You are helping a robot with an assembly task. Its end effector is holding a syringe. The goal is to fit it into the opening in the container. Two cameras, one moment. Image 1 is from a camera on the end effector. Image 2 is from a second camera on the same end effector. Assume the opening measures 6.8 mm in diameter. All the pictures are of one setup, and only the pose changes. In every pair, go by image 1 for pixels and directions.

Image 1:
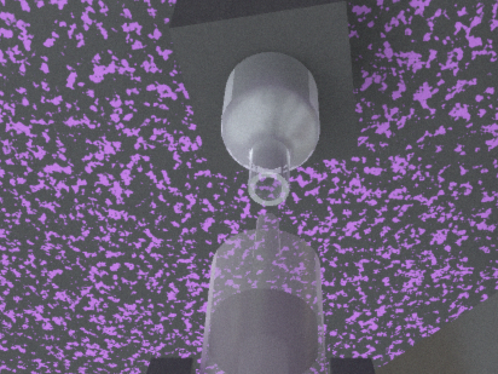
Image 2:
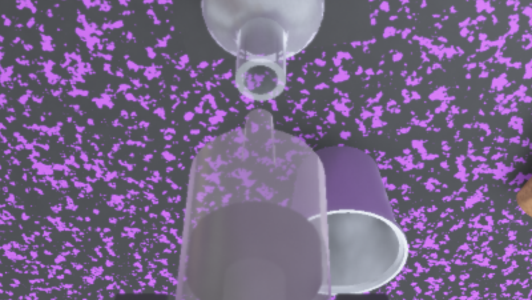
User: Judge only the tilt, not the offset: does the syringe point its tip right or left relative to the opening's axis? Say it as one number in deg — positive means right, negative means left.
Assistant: 0
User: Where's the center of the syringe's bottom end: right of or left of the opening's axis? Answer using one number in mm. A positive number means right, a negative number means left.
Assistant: 0.0
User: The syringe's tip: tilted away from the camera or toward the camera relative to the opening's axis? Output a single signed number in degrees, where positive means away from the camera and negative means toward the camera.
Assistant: 0
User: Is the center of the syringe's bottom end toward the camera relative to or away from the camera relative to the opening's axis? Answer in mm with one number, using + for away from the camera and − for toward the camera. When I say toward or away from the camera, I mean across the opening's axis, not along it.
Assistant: 0.0
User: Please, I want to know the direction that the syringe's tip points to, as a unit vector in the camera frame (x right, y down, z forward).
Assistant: [-0.01, -0.73, 0.68]

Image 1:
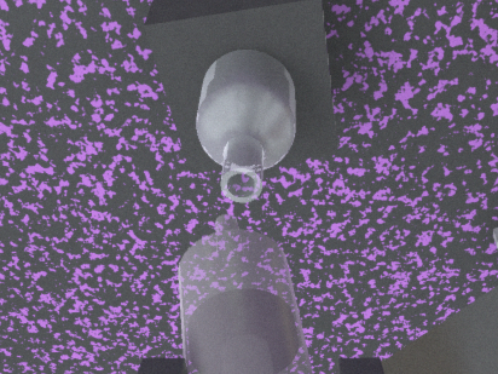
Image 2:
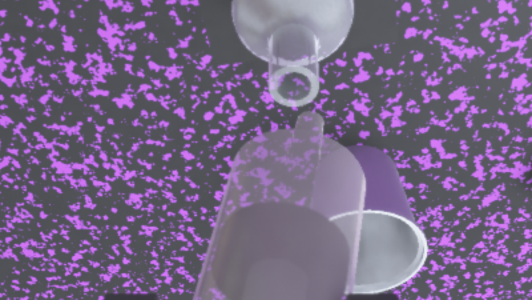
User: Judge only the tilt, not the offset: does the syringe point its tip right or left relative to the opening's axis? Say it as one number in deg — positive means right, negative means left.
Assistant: -9
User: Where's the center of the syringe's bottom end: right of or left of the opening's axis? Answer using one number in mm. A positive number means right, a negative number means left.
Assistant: -2.7
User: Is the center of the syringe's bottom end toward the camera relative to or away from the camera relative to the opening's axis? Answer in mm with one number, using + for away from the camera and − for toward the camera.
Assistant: 1.7
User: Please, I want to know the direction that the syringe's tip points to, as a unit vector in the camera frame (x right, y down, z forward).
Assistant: [-0.16, -0.73, 0.67]
